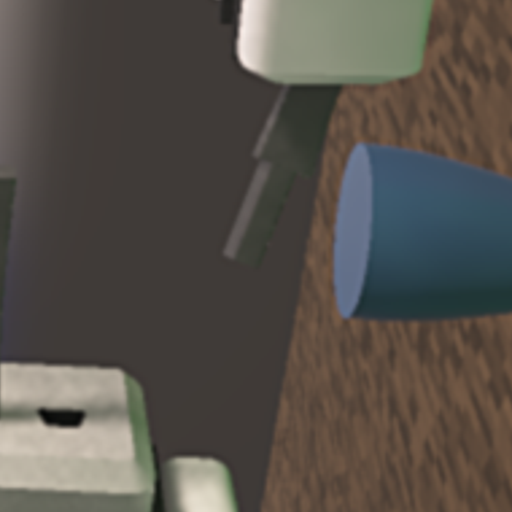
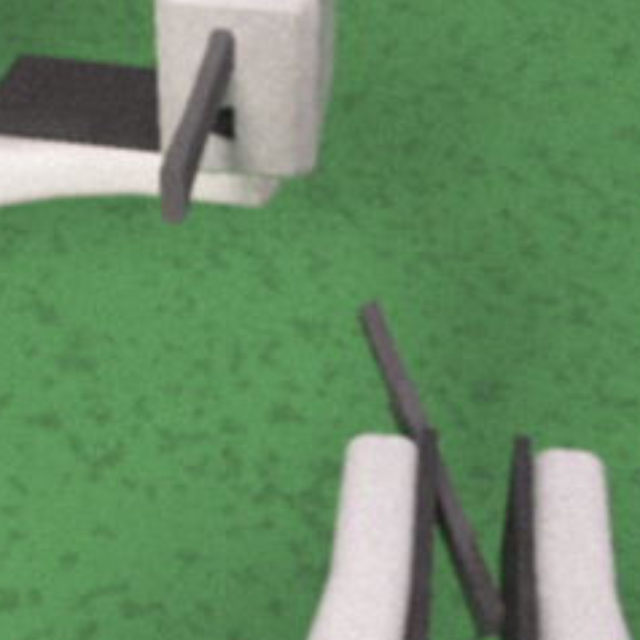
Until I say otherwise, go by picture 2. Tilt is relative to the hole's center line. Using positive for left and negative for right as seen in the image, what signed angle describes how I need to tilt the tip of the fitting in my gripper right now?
-27.7°

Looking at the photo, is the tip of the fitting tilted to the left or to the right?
To the left.

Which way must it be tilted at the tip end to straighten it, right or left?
right

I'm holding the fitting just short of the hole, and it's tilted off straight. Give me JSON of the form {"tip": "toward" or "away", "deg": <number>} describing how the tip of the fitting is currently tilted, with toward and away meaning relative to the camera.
{"tip": "toward", "deg": 17.0}

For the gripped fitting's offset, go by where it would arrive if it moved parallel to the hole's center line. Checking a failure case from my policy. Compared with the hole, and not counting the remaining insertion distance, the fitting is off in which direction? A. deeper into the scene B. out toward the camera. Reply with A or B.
A

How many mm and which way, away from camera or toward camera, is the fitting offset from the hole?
16 mm away from the camera.

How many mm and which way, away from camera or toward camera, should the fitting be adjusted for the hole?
16 mm toward the camera.

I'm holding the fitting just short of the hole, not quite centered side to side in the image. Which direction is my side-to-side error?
Rightward.

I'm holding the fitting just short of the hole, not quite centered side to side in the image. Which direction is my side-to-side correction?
Leftward.

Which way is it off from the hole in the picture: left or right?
Right
